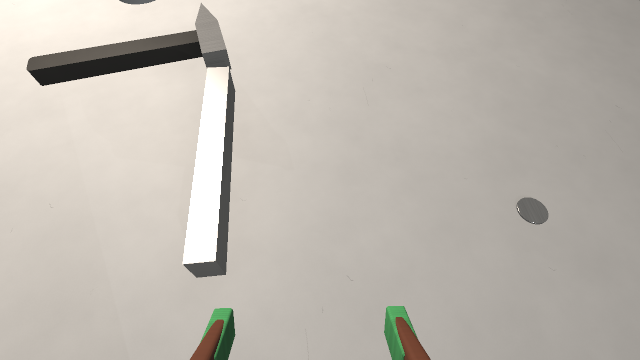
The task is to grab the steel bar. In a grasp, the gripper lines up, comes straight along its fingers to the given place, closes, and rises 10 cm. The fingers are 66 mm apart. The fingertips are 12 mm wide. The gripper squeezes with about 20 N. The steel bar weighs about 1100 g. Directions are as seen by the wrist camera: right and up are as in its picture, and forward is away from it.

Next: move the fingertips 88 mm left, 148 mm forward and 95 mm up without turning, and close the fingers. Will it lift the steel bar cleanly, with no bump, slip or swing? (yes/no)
yes
